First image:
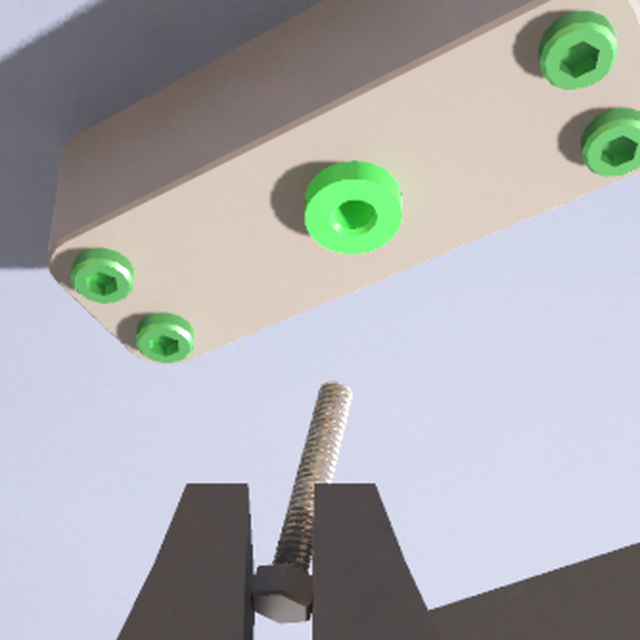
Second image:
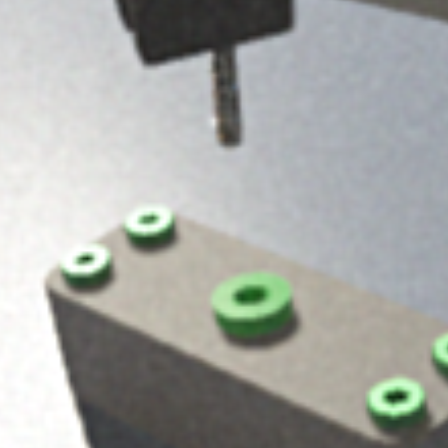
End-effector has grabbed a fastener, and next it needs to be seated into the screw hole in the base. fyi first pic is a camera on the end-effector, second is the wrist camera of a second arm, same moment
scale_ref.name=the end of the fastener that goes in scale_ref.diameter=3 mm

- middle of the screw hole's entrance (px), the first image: (353,218)
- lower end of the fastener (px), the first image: (336,391)
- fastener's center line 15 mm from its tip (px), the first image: (298,536)
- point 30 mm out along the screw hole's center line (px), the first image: (362,475)
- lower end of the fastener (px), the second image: (229,140)
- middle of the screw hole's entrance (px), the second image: (251,295)
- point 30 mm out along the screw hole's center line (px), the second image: (215,60)
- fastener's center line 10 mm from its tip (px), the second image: (223,67)
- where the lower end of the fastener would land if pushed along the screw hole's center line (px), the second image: (255,304)
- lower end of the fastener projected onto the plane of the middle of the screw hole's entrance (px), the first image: (332,217)
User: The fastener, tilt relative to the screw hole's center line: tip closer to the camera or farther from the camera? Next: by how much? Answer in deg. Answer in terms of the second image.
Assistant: 12 degrees farther
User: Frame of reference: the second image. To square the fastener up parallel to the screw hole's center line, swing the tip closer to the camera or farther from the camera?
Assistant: closer
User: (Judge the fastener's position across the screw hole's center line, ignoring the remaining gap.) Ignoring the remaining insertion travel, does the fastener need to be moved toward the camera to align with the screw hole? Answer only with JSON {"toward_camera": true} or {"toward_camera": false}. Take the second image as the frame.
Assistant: {"toward_camera": false}
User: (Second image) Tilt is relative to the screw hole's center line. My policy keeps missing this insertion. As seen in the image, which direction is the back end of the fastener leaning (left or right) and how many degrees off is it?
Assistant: Right, 3 degrees
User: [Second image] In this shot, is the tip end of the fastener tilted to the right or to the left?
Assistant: It's tilted to the left.
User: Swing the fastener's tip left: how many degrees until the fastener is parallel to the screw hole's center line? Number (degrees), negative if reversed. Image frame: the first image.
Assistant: 12
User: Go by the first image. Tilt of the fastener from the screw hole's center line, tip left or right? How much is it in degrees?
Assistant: 12 degrees right
